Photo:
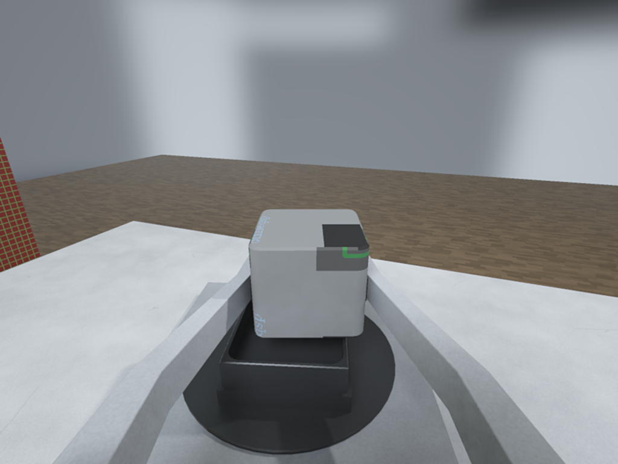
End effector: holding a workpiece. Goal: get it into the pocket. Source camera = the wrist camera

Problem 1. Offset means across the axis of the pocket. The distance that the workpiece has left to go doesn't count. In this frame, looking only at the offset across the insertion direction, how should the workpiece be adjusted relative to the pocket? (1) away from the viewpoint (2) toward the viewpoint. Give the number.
2
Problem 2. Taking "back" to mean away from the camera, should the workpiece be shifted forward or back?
forward
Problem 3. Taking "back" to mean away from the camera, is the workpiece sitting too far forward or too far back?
too far back
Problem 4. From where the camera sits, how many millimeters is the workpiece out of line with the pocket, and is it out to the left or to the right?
9.3 mm, to the right
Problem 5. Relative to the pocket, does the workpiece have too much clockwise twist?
No.
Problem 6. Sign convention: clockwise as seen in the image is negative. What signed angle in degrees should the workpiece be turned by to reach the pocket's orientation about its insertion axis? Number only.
-4
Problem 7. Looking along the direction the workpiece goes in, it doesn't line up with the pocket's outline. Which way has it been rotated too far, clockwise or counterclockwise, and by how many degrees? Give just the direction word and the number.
counterclockwise 4
